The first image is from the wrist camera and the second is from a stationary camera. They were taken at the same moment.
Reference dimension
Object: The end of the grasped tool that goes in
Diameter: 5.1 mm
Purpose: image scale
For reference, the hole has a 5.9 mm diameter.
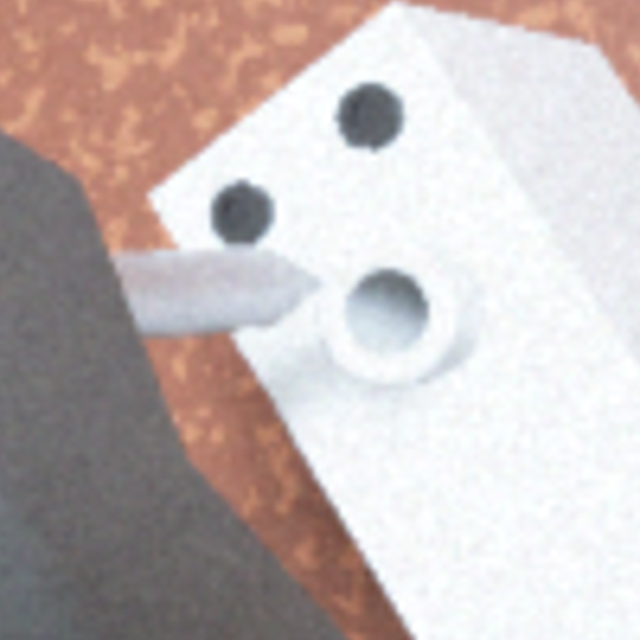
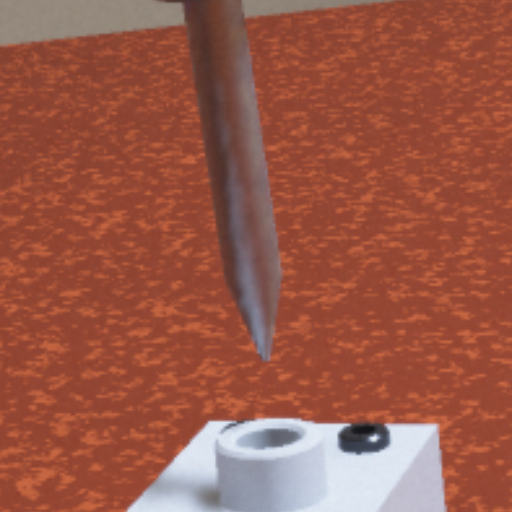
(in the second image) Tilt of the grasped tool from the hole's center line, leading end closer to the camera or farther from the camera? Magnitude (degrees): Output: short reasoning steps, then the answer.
Leading end at (265, 360)
30 mm back along its center line: (216, 31)
If it were straight, that would be at (231, 30)
The difference has a component of 0.7 px farther from the camera
At about 2.28 px/mm, that's 0.7 / 2.28 = 0.3 mm
Its tail end leans asin(0.3 / 30) = 1° that way, so its leading end points closer to the camera
Final answer: 1 deg closer
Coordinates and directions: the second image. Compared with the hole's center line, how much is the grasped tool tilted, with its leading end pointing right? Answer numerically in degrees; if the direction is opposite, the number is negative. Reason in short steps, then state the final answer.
Leading end at (265, 360)
30 mm back along its center line: (216, 31)
If it were straight, that would be at (231, 30)
The difference has a component of 14.9 px left
At about 11.55 px/mm, that's 14.9 / 11.55 = 1.3 mm
Its tail end leans asin(1.3 / 30) = 2° that way, so its leading end points right
Final answer: 2
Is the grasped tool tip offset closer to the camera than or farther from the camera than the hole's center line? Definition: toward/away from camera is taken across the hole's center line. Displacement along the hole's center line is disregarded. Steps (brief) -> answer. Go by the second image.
The second image: leading end at (265, 360), hole at (267, 435)
The first image: leading end at (317, 283), hole at (382, 312)
Let g be the gap along the axis, d the offset away from the second image's camera, and s the offset to the right in the second image
s ≈ 0.5 mm
In the second image it looks 6.6 mm out along the axis: 0.94 g + 0.33 d = 6.6
In the first image it looks -2.1 mm across the axis (down is positive): -0.63 d - 0.78 s = -2.1
Solving: g = 6.1 mm, d = 2.7 mm
Final answer: Farther
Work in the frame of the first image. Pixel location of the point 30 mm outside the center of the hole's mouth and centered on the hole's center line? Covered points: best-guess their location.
(165, 322)
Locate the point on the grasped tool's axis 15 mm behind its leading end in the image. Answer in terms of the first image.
(202, 292)
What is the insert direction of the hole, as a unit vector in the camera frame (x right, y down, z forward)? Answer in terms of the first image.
[0.62, -0.06, 0.78]
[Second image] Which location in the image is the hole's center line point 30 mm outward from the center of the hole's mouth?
(233, 105)
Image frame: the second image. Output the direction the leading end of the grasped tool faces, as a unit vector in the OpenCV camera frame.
[0.15, 0.97, 0.19]
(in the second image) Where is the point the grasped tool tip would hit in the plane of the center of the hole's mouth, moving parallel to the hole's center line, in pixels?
(272, 424)
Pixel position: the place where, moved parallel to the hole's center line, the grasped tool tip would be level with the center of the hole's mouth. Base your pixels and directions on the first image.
(356, 282)
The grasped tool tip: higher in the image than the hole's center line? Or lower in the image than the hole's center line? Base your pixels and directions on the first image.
Higher
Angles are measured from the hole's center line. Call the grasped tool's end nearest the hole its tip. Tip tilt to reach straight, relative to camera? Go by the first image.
2° away from the camera.
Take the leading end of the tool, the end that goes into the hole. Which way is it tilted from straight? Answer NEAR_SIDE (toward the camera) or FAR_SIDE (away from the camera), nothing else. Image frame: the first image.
NEAR_SIDE
